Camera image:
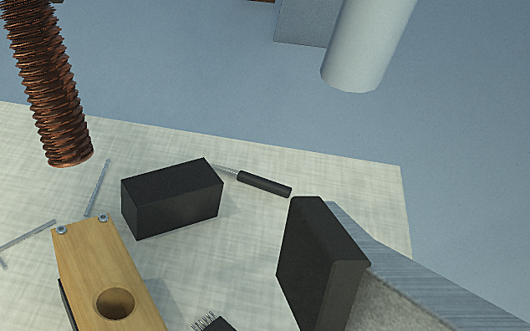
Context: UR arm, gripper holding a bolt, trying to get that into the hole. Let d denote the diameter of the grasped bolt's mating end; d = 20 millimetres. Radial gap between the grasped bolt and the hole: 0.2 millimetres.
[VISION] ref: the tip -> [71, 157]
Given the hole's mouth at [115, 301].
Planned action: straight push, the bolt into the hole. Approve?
Not yet. Tilt the bolt's tail end 10° right and 17° closer to the camera, pivoting on its tip. Move the bolt 14 mm right and 15 mm closer to the camera. Then push it straight in.
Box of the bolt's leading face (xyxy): [49, 148, 92, 167]
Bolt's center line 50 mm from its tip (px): [32, 26]
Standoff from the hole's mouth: 85 mm
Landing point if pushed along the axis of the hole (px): [86, 280]
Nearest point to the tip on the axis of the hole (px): [109, 180]
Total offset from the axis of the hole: 21 mm
